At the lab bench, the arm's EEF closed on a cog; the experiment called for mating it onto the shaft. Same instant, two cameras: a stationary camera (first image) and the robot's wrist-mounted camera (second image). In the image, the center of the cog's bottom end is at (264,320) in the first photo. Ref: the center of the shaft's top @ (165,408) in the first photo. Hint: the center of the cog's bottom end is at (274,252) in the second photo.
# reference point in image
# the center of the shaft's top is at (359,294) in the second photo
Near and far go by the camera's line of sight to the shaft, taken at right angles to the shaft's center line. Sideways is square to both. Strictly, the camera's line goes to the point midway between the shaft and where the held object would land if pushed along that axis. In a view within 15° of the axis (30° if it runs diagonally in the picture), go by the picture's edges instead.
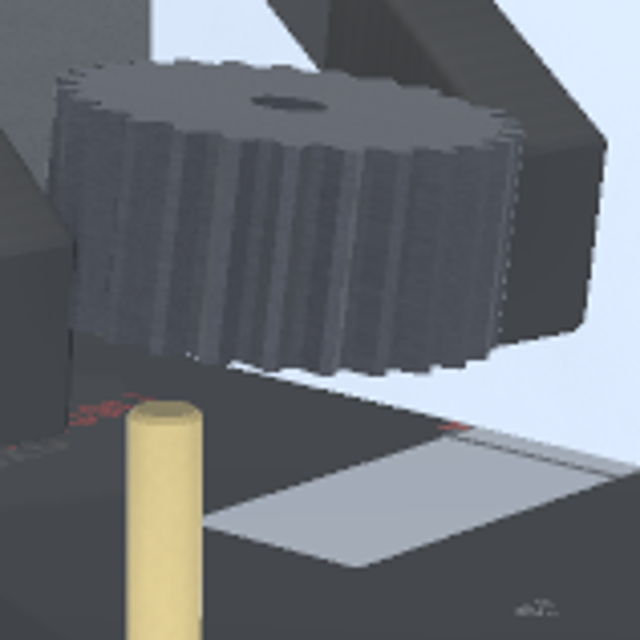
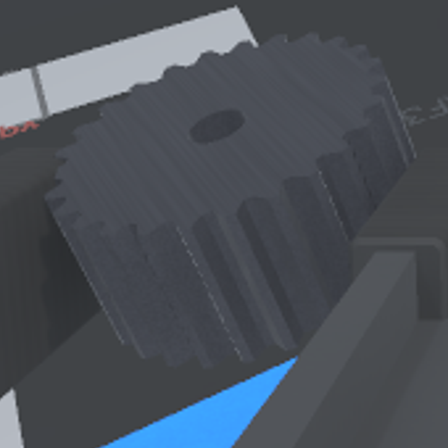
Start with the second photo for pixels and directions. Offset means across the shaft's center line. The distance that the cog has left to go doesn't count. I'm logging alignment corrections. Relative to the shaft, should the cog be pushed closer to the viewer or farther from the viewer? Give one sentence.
It should be pushed closer to the viewer.
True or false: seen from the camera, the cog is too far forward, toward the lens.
False
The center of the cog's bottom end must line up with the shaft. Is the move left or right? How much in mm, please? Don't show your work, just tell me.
7.0 mm right
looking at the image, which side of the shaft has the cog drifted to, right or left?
left
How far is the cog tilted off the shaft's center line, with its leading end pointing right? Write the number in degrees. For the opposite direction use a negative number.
6
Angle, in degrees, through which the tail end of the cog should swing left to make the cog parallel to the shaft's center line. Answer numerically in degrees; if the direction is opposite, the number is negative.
-6
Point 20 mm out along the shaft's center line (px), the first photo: (167,144)
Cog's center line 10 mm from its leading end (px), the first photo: (279,187)
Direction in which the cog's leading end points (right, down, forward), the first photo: [-0.09, 0.96, 0.25]
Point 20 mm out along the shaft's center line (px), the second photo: (315,138)
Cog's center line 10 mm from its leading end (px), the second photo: (239,176)
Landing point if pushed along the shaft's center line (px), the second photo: (288,298)
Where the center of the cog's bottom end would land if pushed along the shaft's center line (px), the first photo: (263,399)
